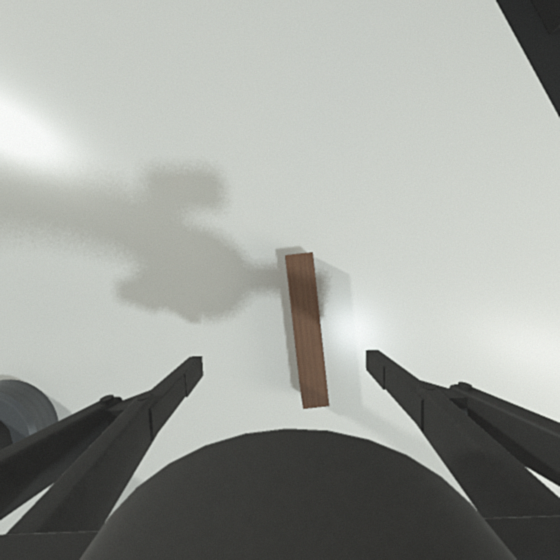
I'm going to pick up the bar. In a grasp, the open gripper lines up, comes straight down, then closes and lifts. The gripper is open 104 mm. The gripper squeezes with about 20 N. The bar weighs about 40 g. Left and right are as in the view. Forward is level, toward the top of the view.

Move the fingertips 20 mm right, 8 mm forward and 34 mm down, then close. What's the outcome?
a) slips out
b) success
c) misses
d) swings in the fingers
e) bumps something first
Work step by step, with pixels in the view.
Open fingertips: [243, 336] and [373, 331]
Their height above the table: 28 mm
Way in: clear.
Between the pads: nothing. They close 5 mm short of it.
Answer: c

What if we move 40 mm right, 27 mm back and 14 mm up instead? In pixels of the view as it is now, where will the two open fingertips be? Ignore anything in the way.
[264, 422] and [444, 415]

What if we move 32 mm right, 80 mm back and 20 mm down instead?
[256, 458] and [394, 453]
